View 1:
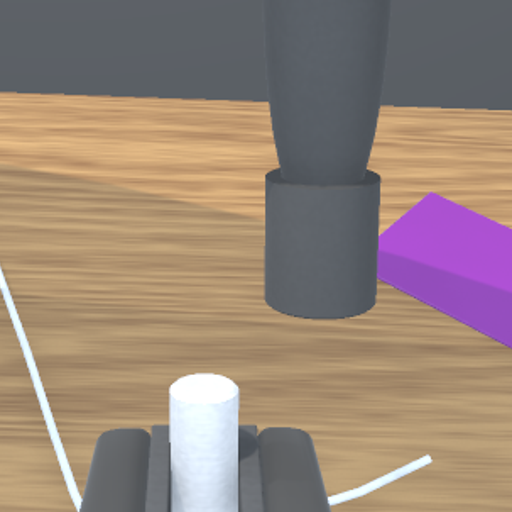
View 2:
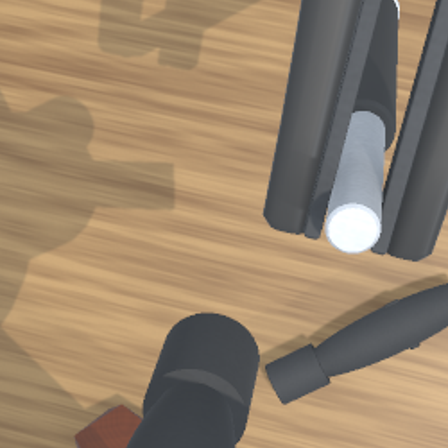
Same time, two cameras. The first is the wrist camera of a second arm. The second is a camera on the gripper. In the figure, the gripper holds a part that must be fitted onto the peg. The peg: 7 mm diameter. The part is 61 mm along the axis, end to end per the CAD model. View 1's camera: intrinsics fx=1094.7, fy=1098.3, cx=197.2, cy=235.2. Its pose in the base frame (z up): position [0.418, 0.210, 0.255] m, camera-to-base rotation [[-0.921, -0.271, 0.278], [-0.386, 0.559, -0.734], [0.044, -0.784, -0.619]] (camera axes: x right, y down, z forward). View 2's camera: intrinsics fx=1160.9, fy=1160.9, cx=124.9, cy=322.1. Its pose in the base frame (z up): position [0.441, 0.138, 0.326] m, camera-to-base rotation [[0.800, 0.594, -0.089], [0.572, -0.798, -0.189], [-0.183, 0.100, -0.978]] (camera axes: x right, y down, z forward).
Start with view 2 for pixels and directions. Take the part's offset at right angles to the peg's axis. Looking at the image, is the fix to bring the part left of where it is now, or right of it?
The fix is to bring it right.

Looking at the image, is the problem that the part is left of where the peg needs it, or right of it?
It's left of it.

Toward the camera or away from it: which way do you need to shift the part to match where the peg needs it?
Toward

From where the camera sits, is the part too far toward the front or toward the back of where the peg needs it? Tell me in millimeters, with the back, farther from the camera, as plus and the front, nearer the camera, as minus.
+21.7 mm

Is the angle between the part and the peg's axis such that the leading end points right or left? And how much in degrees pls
0 degrees
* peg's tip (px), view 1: (204, 385)
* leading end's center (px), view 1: (319, 301)
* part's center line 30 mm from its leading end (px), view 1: (325, 49)
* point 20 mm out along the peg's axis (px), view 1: (202, 192)
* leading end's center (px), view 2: (211, 354)
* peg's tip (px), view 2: (352, 230)
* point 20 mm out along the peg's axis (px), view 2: (345, 303)
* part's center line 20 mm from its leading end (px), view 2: (188, 434)
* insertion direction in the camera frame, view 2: [0.21, -0.48, 0.85]
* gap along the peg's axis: 1.3 mm
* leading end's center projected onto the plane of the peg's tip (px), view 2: (212, 350)
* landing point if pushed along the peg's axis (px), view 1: (319, 311)
